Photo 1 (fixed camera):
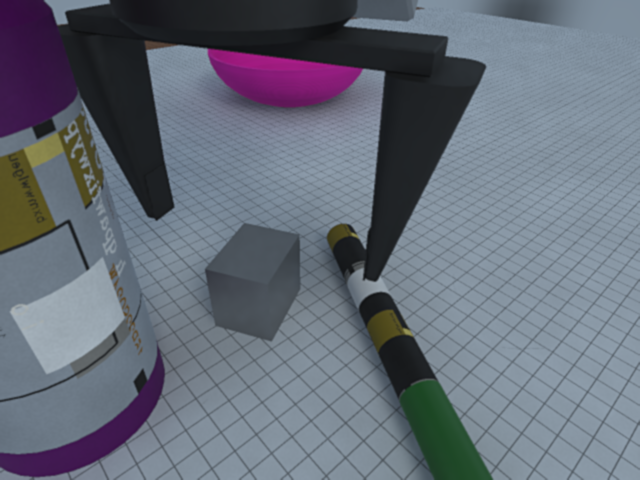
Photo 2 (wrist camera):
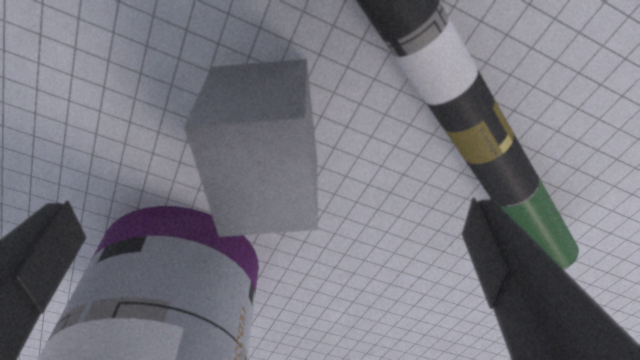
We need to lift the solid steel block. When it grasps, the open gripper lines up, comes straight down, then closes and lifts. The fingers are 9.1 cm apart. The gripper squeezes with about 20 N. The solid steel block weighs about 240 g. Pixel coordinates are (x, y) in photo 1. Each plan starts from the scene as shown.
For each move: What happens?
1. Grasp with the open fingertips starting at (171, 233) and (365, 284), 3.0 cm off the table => It's held firmly, and lifts cleanly.
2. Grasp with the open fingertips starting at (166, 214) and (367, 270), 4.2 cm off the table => The fingers miss it, and close on air.
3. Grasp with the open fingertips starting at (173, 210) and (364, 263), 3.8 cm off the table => The fingers miss it, and close on air.
